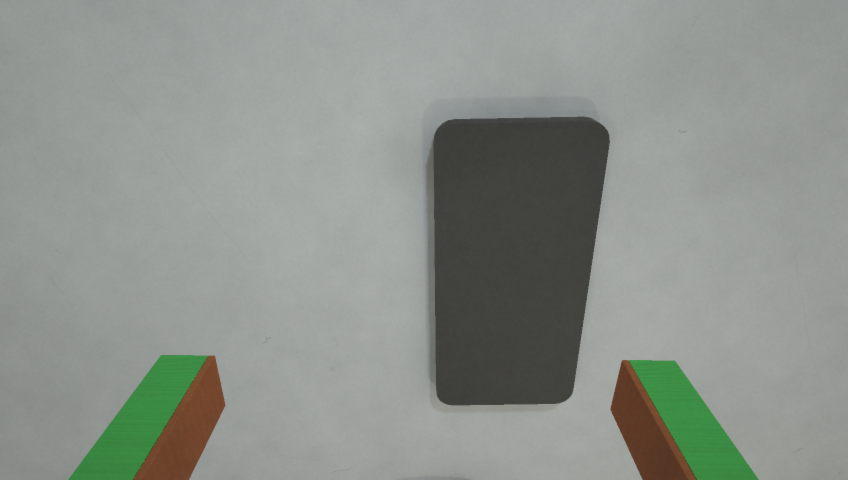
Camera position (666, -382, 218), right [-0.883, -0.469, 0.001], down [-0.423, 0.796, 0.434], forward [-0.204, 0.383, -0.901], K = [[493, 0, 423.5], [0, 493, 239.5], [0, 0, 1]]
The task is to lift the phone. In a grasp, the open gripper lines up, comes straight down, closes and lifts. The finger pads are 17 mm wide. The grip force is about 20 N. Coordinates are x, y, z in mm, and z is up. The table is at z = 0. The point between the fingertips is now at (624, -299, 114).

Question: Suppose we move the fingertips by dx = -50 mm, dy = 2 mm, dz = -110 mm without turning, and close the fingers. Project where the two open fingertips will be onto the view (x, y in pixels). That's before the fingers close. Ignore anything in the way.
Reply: (400, 266) and (617, 269)

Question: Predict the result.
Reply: It's held firmly, and lifts cleanly.

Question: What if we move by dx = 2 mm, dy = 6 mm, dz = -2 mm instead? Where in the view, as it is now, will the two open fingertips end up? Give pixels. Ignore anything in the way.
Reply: (209, 386) and (593, 390)

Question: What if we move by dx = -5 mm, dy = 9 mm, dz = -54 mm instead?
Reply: (279, 304) and (561, 307)

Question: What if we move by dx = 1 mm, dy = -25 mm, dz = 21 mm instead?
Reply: (218, 367) and (718, 372)

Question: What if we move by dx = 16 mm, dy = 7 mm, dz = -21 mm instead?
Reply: (188, 330) and (536, 334)

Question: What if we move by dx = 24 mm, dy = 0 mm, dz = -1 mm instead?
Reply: (134, 345) and (541, 350)

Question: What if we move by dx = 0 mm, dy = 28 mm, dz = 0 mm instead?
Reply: (191, 445) and (556, 449)
